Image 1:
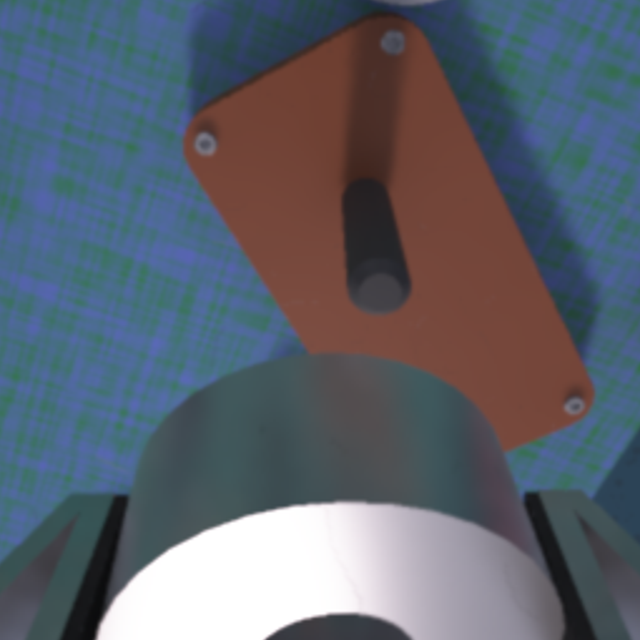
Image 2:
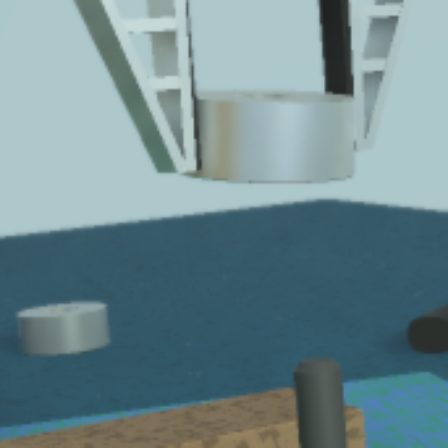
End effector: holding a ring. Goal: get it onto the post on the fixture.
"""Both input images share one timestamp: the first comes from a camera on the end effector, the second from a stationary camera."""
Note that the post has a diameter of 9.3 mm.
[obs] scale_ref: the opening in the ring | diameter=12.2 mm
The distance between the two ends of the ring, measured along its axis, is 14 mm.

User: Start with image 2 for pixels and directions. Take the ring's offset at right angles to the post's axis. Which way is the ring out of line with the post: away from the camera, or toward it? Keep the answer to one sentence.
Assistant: It is out of line toward the camera.
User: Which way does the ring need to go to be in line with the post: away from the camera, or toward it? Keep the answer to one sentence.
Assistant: It needs to go away from the camera.
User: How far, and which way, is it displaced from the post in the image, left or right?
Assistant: 6.7 mm left
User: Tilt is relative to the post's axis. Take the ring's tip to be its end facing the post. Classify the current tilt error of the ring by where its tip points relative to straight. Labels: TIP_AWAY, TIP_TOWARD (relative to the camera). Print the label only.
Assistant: TIP_AWAY
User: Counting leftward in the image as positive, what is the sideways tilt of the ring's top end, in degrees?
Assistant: -5.8°
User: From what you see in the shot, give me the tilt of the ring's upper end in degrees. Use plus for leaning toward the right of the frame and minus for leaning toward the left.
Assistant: 5.8°
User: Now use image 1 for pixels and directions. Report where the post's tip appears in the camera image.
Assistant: (380, 292)
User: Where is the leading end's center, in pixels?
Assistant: (321, 496)
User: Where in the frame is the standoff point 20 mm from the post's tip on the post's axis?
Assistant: (394, 379)
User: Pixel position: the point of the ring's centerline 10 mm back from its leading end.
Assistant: (329, 605)
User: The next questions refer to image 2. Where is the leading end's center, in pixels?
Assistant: (265, 172)
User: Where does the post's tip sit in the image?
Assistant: (316, 360)
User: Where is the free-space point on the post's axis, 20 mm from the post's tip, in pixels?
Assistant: (308, 256)
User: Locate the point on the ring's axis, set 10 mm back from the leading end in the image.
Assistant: (266, 119)
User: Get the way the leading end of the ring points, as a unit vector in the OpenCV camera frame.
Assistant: [-0.03, 0.99, 0.13]
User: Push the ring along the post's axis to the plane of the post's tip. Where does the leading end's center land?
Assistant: (281, 367)
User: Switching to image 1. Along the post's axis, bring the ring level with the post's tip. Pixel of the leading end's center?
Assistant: (322, 293)
